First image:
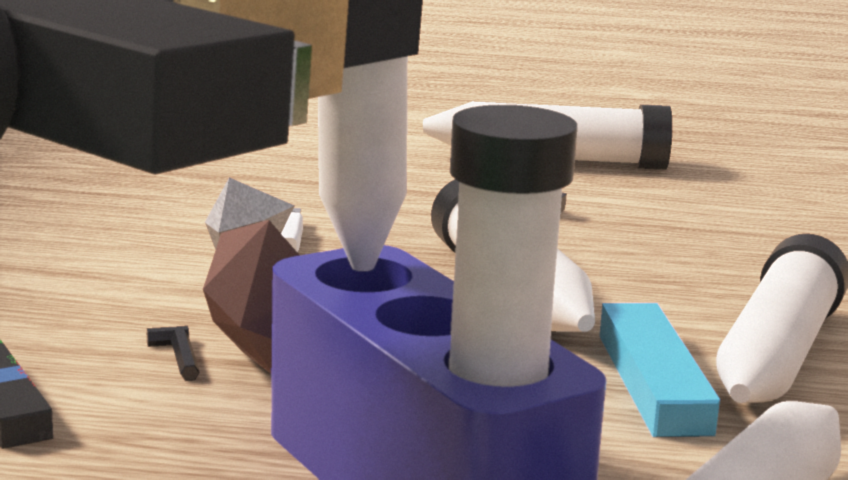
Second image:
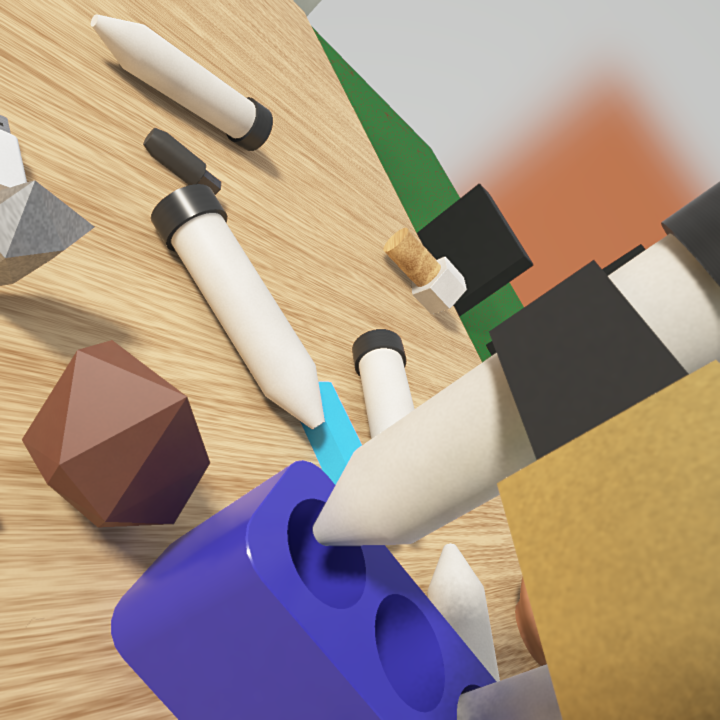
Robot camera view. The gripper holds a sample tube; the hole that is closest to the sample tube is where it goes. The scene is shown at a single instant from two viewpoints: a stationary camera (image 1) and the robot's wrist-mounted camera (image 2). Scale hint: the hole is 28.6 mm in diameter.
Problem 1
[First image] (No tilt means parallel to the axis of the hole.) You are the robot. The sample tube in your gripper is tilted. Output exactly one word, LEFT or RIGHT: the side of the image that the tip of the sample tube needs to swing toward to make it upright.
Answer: LEFT
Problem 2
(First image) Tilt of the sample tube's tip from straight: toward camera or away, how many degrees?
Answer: Toward, 2°
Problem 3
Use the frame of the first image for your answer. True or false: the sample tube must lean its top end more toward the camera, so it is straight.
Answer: True
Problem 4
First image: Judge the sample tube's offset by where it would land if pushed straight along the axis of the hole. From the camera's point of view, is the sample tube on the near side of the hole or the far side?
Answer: The far side.
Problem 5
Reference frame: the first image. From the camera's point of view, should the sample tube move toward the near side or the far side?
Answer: Toward the near side.
